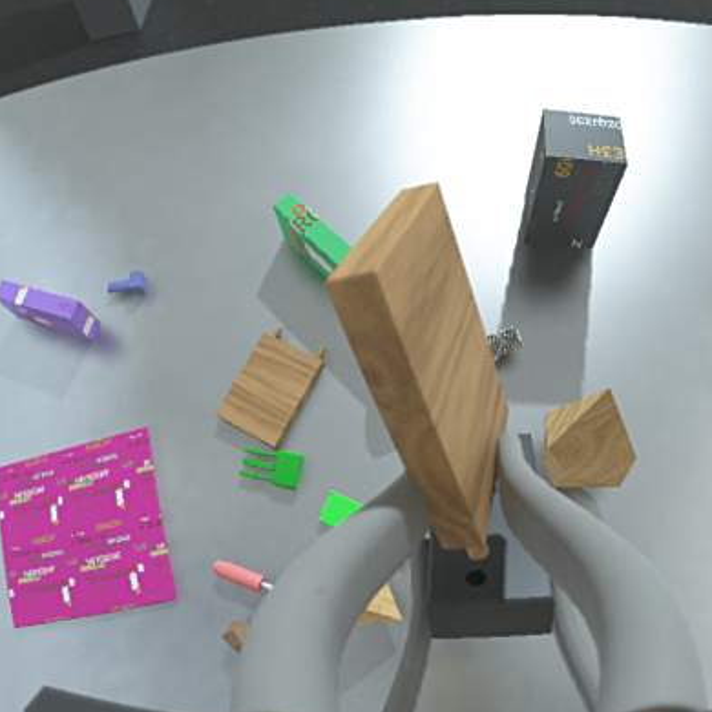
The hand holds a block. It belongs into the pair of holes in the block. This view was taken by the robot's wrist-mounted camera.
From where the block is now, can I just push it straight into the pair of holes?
Not yet. Swing the block's tail end 14° right, pivoting on its tip. Turn it 10° counterclockwise, as seen from its tail end. Move the block 4 mm left. Then push it straight in.

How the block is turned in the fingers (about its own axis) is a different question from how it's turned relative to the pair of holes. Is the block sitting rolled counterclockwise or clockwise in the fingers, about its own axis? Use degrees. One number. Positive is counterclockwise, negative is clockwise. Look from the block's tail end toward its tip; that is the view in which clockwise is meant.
-10
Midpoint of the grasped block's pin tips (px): (489, 498)
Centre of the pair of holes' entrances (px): (474, 524)
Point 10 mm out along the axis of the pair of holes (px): (473, 498)
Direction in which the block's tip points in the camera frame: [0.25, 0.83, 0.49]
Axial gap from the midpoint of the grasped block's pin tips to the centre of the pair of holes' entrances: 10 mm
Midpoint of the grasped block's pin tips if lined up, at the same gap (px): (473, 499)
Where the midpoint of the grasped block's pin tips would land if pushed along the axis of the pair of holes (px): (490, 524)
